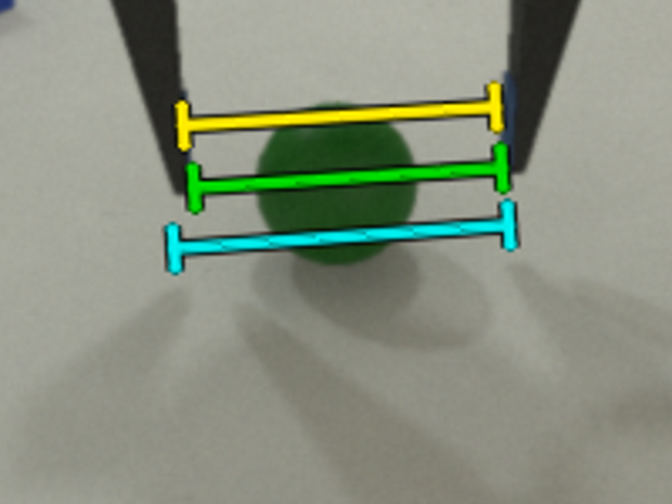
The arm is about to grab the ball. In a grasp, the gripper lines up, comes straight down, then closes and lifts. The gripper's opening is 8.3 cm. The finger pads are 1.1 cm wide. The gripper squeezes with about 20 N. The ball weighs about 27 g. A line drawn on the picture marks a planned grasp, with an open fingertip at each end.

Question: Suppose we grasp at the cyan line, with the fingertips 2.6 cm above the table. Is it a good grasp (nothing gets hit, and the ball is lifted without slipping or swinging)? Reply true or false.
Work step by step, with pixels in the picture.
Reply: Open fingertips: (174, 248) and (508, 225)
Way in: clear.
Between the pads: nothing. They close 0.8 cm to the side of it.
Answer: false
